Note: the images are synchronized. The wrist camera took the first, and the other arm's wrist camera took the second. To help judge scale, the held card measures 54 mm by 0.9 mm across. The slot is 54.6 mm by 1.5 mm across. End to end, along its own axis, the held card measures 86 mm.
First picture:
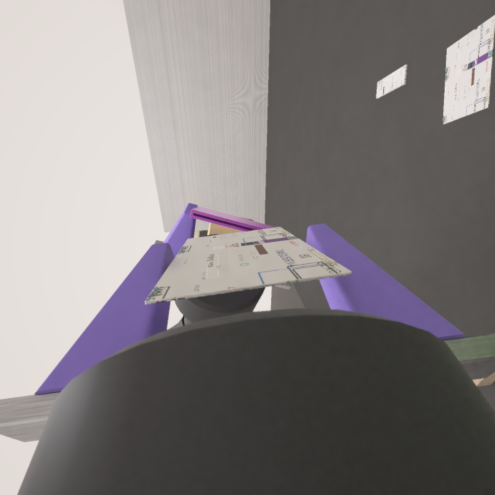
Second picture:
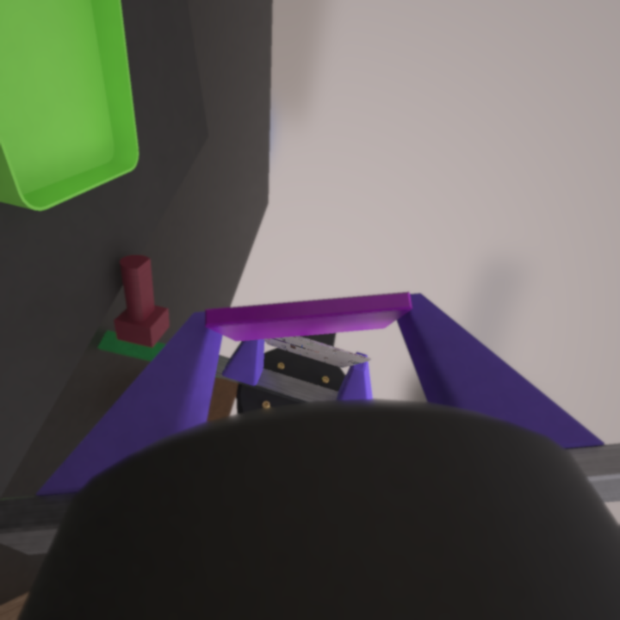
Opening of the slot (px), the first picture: (236, 225)
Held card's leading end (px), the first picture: (234, 233)
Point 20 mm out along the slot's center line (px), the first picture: (236, 229)
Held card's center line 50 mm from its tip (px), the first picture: (241, 254)
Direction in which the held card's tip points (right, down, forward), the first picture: [-0.10, -0.22, 0.97]
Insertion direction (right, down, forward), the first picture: [-0.05, -0.20, 0.98]
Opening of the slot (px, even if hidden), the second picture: (309, 328)
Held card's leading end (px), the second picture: (310, 340)
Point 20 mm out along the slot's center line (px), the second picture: (310, 335)
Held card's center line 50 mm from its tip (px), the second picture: (306, 351)
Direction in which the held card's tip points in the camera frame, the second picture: [0.04, -0.21, -0.98]
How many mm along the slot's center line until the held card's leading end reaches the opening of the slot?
Hard to tell at this size: about 10 to 24 mm. A closer look would settle it.
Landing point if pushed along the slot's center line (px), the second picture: (310, 337)
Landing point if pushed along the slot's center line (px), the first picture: (234, 230)
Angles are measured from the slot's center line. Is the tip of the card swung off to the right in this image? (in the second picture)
Yes.
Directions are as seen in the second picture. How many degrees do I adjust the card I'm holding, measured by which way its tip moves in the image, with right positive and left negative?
-3°
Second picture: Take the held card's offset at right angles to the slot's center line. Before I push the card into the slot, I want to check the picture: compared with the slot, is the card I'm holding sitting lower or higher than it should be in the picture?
lower
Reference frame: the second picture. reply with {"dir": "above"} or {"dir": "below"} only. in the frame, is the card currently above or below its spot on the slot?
{"dir": "below"}
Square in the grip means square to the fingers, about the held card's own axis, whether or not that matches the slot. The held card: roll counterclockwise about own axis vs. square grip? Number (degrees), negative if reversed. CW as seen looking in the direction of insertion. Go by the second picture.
0
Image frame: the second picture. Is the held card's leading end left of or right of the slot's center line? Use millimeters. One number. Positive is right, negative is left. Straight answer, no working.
0.3
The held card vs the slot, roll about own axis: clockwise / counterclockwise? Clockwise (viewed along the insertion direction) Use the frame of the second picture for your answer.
Counterclockwise
